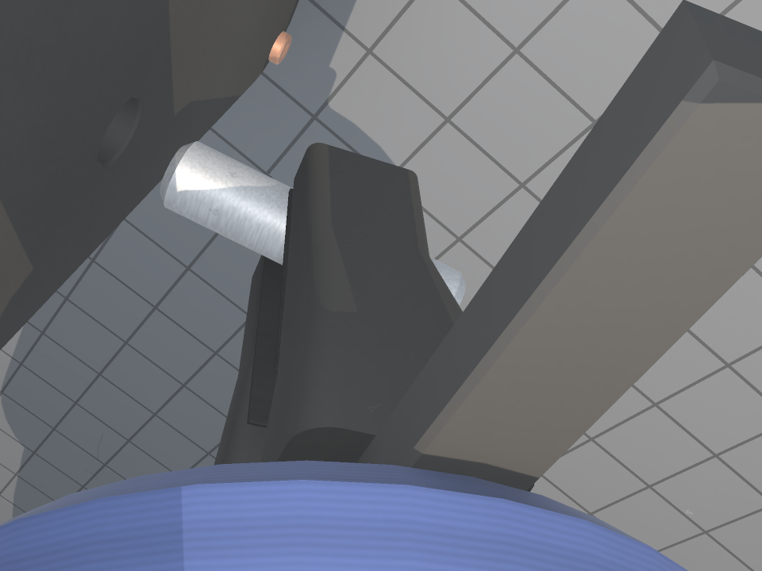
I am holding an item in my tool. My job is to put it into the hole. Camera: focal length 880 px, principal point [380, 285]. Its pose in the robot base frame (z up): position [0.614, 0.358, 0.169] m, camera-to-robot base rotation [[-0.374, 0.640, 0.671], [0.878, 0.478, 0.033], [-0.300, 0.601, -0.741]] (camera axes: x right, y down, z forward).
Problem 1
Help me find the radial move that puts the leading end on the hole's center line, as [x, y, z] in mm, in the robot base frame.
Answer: [-1.0, 0.0, -0.5]
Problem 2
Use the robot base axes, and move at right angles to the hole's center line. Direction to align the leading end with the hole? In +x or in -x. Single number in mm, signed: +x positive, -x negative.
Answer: -1
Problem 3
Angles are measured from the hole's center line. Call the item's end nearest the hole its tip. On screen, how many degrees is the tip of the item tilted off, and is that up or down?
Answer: 2°, down
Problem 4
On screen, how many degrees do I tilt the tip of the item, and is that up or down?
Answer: 2°, up
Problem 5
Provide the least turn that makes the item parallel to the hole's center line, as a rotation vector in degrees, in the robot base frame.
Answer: [2, 0, -1]
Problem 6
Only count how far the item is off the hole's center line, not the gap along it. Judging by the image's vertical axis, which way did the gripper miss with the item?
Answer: Down
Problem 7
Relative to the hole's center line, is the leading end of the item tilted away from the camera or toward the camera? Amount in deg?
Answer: Toward, 1 degree
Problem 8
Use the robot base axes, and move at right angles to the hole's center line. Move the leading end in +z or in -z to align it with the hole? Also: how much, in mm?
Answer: -z, 1 mm
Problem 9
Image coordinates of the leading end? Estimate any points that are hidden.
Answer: [172, 170]
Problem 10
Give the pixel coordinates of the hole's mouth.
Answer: [120, 132]
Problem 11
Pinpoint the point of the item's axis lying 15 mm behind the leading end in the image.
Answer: [274, 220]
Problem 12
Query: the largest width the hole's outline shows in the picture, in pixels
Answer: 76 px
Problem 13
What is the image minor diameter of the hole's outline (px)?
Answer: 24 px
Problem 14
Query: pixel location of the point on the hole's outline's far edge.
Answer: [130, 137]
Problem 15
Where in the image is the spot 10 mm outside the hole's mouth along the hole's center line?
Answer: [187, 168]
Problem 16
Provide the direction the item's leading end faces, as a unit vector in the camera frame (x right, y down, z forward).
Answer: [-0.90, -0.44, -0.05]
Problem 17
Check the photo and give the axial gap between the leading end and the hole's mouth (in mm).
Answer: 8 mm
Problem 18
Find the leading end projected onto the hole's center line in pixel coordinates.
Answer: [176, 162]
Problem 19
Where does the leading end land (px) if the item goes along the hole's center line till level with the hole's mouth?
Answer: [117, 139]
